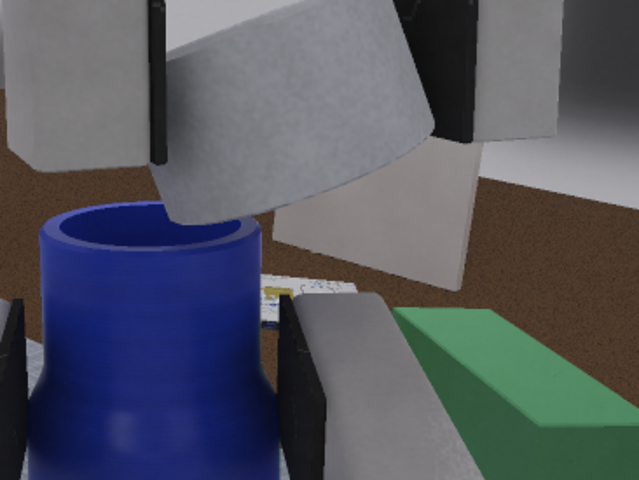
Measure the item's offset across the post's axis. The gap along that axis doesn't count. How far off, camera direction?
4.6 mm too close to the camera.
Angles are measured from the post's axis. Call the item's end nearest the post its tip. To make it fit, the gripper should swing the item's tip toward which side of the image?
Left
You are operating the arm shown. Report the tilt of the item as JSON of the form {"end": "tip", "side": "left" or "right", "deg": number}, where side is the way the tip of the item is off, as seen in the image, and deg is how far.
{"end": "tip", "side": "right", "deg": 20}
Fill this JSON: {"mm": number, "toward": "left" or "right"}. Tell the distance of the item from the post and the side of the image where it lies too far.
{"mm": 17.2, "toward": "right"}
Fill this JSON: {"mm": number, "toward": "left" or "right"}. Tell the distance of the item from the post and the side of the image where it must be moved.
{"mm": 17.2, "toward": "left"}
